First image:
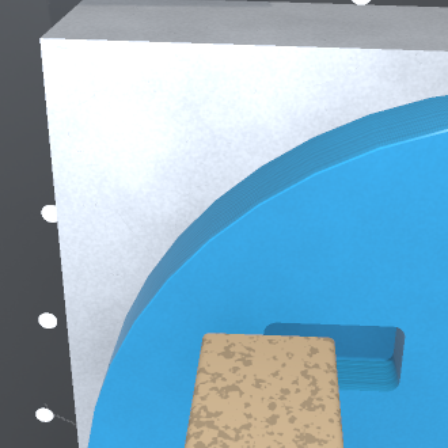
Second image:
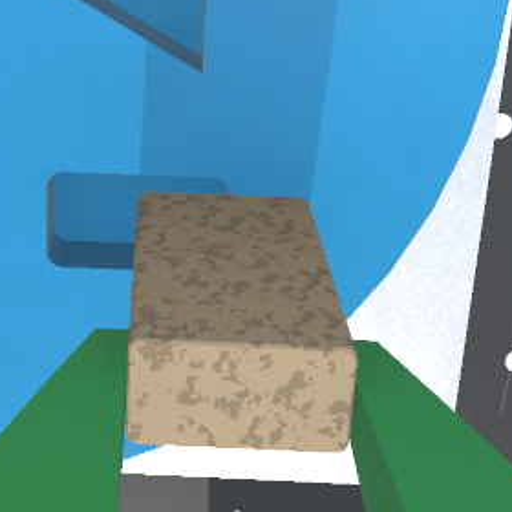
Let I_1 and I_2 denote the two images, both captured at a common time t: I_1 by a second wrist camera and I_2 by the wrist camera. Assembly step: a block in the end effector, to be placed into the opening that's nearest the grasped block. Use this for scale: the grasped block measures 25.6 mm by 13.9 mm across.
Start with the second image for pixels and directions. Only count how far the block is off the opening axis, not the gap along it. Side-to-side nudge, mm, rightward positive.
-12.9 mm
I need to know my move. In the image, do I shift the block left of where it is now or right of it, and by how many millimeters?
Left of it, 12.9 mm
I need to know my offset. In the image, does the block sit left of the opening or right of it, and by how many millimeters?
Right of it, 12.9 mm
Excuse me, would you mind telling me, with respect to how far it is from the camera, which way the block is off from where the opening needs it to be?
Too far from the camera
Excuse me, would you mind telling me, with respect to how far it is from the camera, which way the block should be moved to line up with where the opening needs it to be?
Nearer the camera
